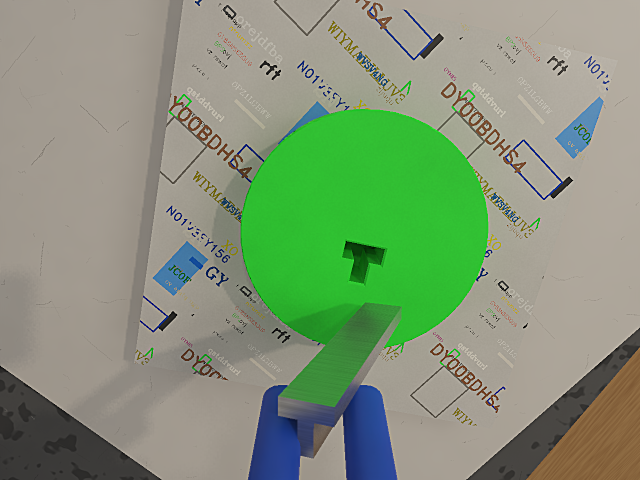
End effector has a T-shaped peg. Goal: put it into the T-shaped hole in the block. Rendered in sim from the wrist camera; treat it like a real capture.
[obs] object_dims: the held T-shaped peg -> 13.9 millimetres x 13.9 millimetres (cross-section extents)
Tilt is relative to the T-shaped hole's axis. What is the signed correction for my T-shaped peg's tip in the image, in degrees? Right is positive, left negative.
-18°
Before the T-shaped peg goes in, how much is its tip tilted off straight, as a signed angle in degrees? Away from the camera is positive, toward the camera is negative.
+11°
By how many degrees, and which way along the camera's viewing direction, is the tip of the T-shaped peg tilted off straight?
11° away from the camera
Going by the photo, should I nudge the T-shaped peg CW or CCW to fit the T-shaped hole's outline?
Nudge it 12° CW.
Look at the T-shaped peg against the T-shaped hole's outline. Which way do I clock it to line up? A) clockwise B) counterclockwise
A
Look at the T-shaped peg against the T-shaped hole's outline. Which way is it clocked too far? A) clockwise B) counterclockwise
B
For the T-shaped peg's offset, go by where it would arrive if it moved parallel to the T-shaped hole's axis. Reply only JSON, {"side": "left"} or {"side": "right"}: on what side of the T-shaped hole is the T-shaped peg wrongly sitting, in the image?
{"side": "right"}
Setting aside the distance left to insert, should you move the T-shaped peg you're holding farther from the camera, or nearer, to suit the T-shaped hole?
Nearer
